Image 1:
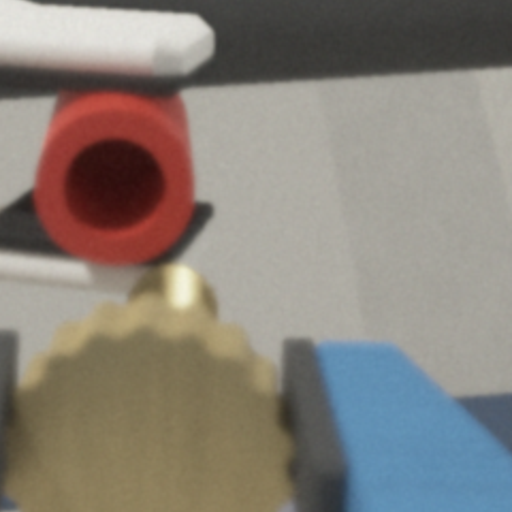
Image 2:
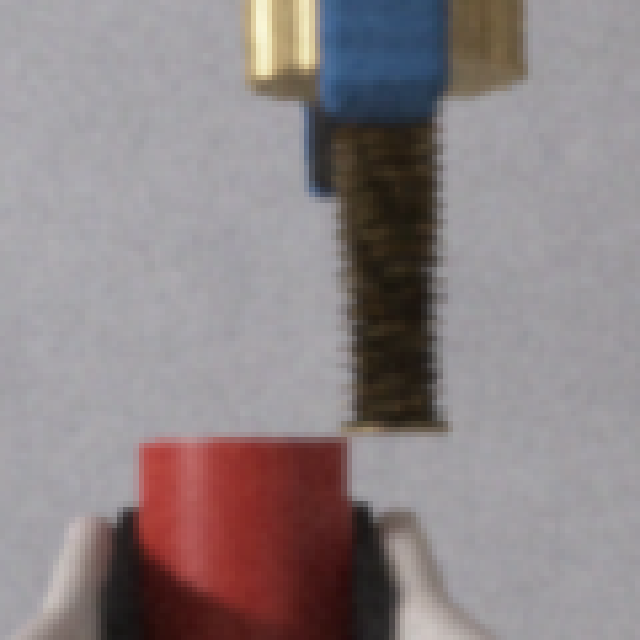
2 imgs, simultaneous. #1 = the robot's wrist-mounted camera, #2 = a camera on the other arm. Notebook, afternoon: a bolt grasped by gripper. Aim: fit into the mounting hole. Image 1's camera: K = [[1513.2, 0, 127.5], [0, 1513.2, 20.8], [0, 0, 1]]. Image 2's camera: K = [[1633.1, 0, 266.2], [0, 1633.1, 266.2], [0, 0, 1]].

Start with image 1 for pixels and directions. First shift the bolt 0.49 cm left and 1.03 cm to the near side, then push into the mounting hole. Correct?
Not yet. Tilt the bolt's tail end 4 degrees right, pivoting on its tip. Then make that move, and push it straight in.
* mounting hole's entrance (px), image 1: (114, 188)
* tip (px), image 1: (172, 308)
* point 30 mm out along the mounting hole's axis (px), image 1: (104, 315)
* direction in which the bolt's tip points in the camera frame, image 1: [0.09, -0.16, 0.98]
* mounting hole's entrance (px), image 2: (243, 440)
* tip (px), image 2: (395, 433)
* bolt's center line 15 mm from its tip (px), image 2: (389, 211)
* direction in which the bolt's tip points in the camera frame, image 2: [0.02, 1.00, -0.06]
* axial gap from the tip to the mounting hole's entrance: 0.04 cm
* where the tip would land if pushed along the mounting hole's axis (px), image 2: (395, 439)
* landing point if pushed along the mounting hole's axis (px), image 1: (172, 306)
